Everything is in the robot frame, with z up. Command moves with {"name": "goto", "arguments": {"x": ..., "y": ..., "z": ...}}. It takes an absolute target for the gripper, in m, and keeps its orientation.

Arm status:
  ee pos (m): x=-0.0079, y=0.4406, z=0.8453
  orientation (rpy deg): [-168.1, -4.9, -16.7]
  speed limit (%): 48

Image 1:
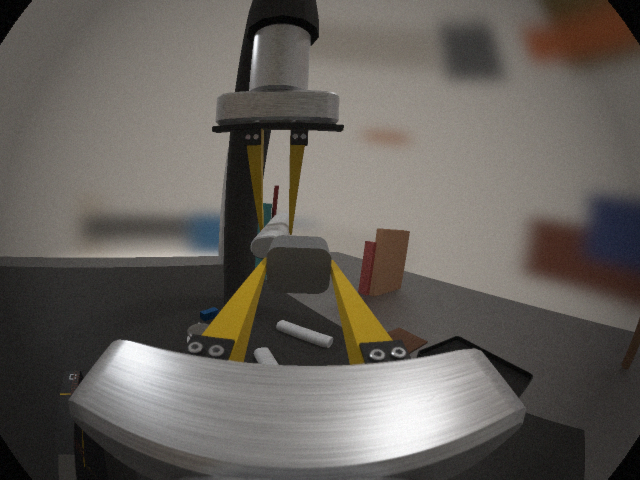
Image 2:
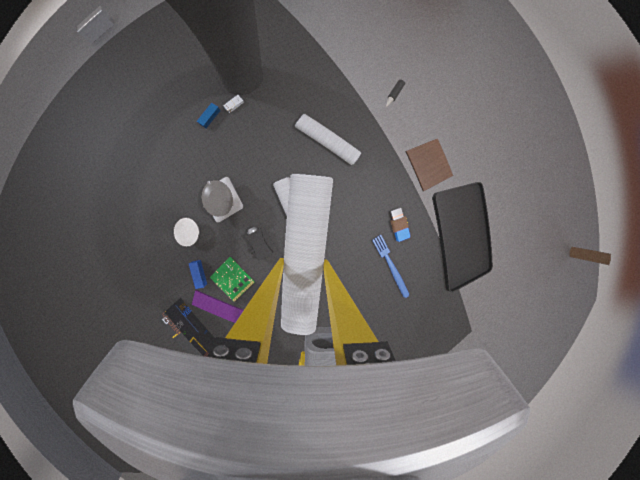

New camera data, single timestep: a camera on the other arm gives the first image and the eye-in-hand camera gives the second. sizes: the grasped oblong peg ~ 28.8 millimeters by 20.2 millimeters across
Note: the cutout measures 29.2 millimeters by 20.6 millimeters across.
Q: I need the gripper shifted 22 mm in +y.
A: {"name": "goto", "arguments": {"x": -0.0079, "y": 0.4626, "z": 0.8453}}
